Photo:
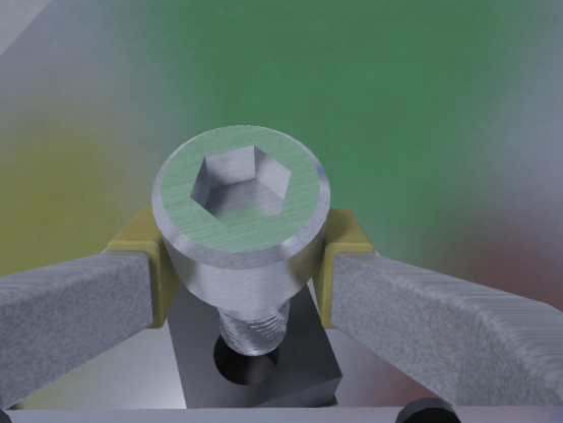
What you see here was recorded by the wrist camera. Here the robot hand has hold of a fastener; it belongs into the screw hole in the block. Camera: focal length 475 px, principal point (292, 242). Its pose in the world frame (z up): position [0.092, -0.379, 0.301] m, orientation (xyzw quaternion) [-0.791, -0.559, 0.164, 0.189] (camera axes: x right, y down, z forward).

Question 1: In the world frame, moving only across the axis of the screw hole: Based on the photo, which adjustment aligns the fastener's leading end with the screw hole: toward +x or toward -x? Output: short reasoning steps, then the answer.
Move to the right ≈ -3.4 mm, along [0.17, 0.98, -0.09]
Move further from the camera ≈ -1.3 mm, along [-0.99, 0.16, -0.01]
x: -3.4 × 0.17 + -1.3 × -0.99 = 0.7 mm
So: +x
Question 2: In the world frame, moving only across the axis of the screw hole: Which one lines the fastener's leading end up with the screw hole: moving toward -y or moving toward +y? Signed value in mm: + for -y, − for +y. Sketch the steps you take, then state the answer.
Move to the right ≈ -3.4 mm, along [0.17, 0.98, -0.09]
Move further from the camera ≈ -1.3 mm, along [-0.99, 0.16, -0.01]
y: -3.4 × 0.98 + -1.3 × 0.16 = -3.5 mm
So: 3.5
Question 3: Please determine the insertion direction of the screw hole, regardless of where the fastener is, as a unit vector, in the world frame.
[0.00, -0.09, -1.00]
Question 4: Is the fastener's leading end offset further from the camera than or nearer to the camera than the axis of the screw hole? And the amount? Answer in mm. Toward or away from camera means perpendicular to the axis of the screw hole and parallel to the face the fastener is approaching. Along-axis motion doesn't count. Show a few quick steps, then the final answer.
Tip at (254, 324), screw hole at (246, 352)
Gap along the axis ≈ 20.4 mm
Pushed straight in, it lands at (256, 346)
Its miss has a component of 4.0 px further from the camera
Scale that way ≈ 2.96 px/mm
Offset = 4.0 / 2.96 = 1.4 mm
So: further, 1.4 mm
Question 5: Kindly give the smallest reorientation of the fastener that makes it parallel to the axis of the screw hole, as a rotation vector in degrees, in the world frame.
[0, 0, 0]
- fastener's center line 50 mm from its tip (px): (246, 235)
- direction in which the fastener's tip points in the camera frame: [-0.04, 0.51, 0.86]
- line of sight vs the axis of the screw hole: 18 degrees
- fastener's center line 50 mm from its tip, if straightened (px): (246, 235)
